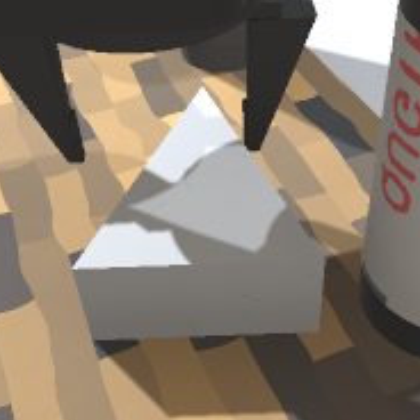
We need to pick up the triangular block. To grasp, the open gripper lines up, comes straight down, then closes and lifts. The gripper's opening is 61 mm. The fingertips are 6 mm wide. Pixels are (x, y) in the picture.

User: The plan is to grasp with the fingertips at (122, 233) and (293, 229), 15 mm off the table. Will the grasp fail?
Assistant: No
